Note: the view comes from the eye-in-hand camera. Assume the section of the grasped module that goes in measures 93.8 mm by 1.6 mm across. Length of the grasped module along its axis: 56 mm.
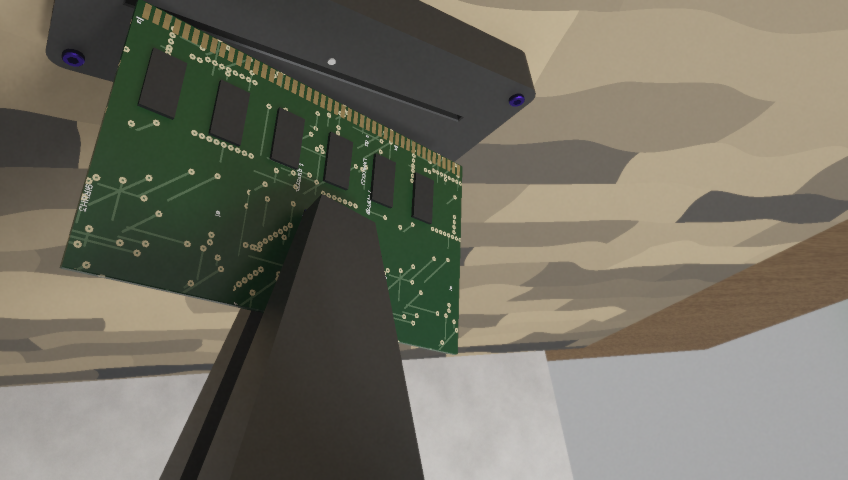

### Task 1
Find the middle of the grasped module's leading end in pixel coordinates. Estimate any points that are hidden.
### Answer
(331, 100)

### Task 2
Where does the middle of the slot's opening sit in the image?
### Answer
(323, 70)

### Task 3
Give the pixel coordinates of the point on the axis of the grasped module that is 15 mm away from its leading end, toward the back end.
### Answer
(325, 152)

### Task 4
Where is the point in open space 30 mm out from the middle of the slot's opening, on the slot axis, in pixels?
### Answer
(331, 169)

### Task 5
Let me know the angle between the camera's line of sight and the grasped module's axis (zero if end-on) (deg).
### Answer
56

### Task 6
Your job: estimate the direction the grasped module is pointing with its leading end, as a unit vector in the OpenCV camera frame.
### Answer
[0.05, -0.93, 0.36]

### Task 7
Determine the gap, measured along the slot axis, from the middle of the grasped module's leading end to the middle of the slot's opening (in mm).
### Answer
11

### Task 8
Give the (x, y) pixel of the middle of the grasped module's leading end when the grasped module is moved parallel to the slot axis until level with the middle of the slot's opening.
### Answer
(328, 66)

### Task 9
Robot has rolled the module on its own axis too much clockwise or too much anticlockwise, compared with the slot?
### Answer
clockwise

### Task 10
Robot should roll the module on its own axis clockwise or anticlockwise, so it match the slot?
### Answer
anticlockwise

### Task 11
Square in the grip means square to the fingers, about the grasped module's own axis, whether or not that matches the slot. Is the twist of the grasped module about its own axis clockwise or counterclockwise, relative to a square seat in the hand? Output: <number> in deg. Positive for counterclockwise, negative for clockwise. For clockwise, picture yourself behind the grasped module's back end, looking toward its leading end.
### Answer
-1

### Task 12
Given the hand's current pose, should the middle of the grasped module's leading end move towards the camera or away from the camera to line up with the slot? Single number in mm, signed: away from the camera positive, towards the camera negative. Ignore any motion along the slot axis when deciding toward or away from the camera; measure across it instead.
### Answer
2

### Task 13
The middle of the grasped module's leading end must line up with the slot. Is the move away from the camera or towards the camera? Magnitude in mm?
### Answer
2 mm away

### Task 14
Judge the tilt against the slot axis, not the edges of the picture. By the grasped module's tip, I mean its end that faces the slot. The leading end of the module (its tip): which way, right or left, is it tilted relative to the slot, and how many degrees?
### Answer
Right, 10°

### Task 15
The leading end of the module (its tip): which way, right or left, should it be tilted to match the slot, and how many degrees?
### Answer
Left, 10°

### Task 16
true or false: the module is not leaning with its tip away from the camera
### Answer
true
